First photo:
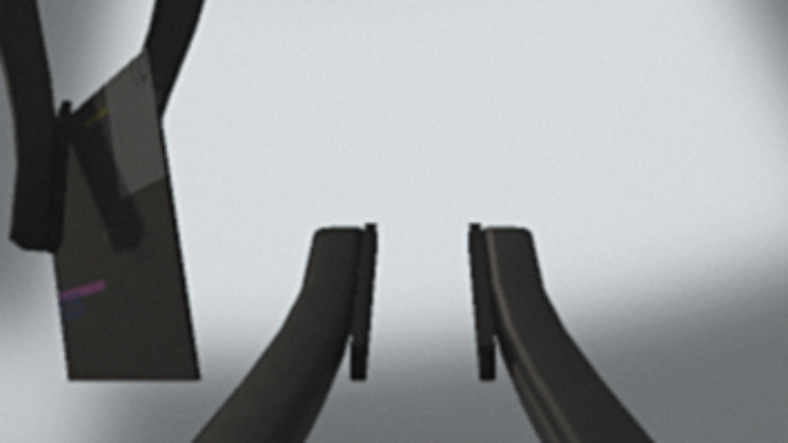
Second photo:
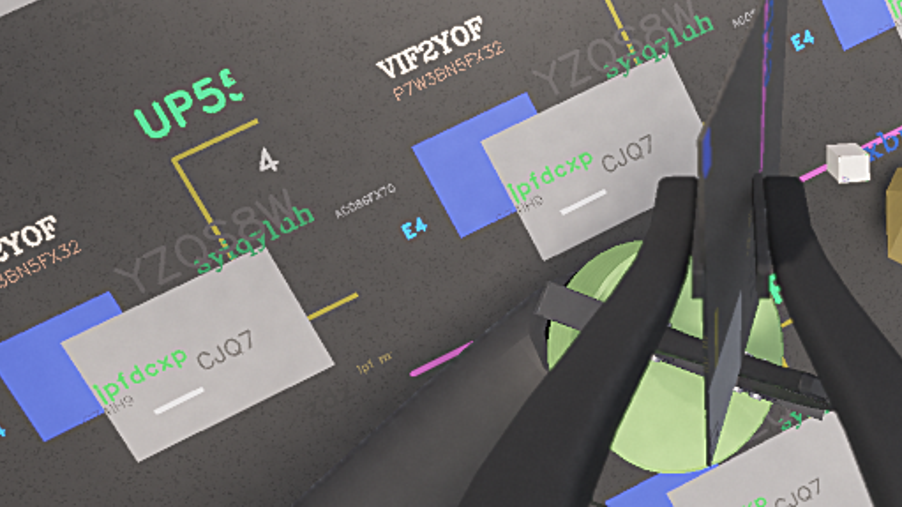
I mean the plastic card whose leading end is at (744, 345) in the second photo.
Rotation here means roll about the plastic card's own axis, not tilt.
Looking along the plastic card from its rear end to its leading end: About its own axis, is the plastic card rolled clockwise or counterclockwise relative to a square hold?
Clockwise
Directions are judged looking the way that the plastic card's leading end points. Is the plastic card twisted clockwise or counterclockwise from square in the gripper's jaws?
Clockwise
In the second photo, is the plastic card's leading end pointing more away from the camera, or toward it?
Away
